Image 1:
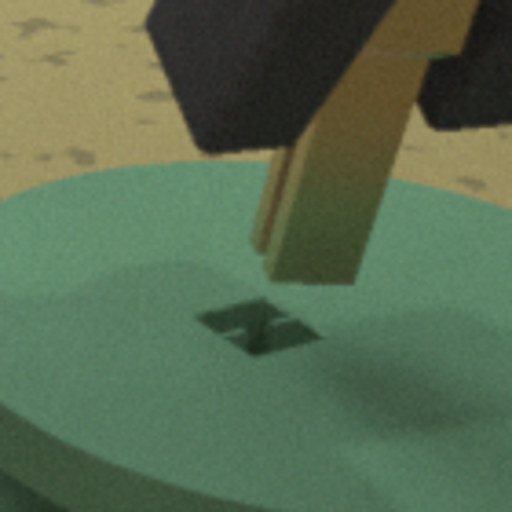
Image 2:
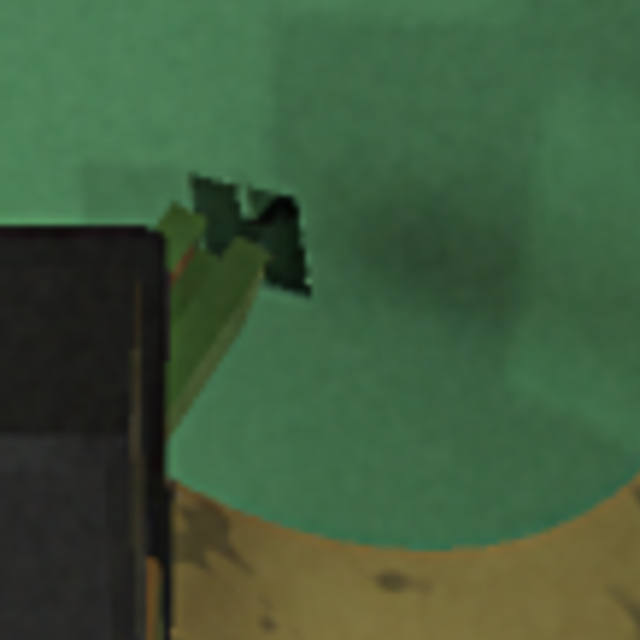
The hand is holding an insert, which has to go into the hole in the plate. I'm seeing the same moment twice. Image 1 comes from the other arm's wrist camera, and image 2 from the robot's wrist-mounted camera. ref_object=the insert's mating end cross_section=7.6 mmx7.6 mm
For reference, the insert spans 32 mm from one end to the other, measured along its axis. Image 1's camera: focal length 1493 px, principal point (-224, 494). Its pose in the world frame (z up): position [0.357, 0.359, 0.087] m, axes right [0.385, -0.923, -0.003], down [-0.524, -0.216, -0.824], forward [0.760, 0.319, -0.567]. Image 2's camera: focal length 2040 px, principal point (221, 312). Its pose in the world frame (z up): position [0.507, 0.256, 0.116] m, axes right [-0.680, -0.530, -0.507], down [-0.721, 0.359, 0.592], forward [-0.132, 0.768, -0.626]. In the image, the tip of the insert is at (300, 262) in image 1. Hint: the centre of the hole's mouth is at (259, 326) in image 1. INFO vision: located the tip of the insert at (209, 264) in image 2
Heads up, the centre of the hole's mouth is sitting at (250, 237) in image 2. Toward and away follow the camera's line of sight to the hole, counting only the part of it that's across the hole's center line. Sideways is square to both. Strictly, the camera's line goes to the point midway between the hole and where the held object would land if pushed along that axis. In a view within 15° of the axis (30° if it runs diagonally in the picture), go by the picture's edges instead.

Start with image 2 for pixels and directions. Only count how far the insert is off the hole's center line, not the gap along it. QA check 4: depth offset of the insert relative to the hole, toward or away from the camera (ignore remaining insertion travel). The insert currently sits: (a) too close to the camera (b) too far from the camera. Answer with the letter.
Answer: a
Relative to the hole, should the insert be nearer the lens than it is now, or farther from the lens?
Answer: Farther
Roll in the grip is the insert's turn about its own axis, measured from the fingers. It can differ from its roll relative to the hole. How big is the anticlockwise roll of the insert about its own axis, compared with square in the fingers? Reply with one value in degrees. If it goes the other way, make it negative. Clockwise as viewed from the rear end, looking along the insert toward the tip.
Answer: -15
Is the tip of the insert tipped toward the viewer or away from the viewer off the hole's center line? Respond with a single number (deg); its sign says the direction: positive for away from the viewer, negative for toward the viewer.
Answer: 4
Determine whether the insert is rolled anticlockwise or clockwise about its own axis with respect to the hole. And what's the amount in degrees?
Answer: 25° clockwise
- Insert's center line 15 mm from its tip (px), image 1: (346, 110)
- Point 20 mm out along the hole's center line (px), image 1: (301, 121)
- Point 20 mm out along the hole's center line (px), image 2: (99, 412)
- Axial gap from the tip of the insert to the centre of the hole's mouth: 6.4 mm
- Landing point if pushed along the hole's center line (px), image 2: (255, 211)
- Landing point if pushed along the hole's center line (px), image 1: (286, 324)
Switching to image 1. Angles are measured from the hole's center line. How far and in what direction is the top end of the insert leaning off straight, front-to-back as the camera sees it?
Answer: 4° toward the camera
